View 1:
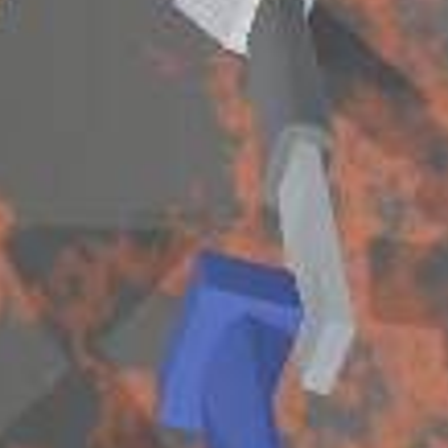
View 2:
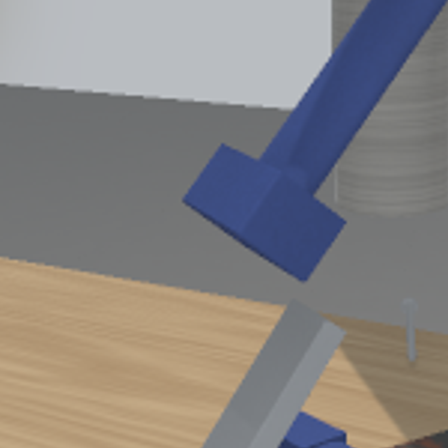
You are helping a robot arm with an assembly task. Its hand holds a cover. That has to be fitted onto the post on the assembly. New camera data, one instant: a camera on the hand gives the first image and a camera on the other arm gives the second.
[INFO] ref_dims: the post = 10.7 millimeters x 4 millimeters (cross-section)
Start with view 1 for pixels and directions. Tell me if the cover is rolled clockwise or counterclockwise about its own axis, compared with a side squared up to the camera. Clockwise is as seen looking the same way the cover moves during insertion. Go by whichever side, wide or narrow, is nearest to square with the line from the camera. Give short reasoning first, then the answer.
Across its leading end, its midline runs from (174, 314) to (271, 336)
Square to the camera, that would run from (173, 332) to (274, 318)
So it's rolled about 24° clockwise
So: clockwise
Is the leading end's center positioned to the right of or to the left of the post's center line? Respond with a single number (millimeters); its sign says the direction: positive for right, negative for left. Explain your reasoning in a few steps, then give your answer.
Leading end at (223, 325), post at (327, 357)
Gap along the axis ≈ 2.8 mm
Pushed straight on, it lands at (223, 314)
Its miss has a component of 99.7 px left
Scale that way ≈ 7.88 px/mm
Offset = 99.7 / 7.88 = 12.7 mm
So: -12.7
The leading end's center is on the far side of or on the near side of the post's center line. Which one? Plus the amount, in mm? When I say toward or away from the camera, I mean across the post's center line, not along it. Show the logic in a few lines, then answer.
View 1: leading end at (223, 325), post at (327, 357)
View 2: leading end at (241, 241), post at (319, 314)
Let g be the gap along the axis, d the offset away from view 1's camera, and s the offset to the right in view 1
s ≈ -12.7 mm
In view 1 it looks -5.9 mm out along the axis: 0.53 g + 0.85 d + 0.06 s = -5.9
In view 2 it looks 2.7 mm out along the axis: 1.0 g - 0.01 d + 0.01 s = 2.7
Solving: g = 2.7 mm, d = -7.8 mm
So: 7.8 mm to the near side
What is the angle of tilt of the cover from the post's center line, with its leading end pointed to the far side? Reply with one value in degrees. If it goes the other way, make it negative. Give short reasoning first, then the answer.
Leading end at (223, 325)
20 mm back along its center line: (236, 419)
If it were straight, that would be at (226, 416)
The difference has a component of 3.7 px to the far side
At about 7.6 px/mm, that's 3.7 / 7.6 = 0.5 mm
Its back end leans asin(0.5 / 20) = 1° that way, so its leading end points to the near side
So: -1
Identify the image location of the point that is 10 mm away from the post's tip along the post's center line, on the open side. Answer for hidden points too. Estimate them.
(334, 400)
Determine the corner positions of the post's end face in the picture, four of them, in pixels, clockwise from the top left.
(327, 319), (356, 327), (328, 395), (299, 387)
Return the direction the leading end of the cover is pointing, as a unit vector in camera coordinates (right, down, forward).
[-0.13, -0.45, 0.88]
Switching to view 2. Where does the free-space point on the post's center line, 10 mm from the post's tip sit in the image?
(357, 250)
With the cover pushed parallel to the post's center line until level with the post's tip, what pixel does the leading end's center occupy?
(229, 259)
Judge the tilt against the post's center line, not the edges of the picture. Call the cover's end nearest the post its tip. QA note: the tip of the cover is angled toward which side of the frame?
Left
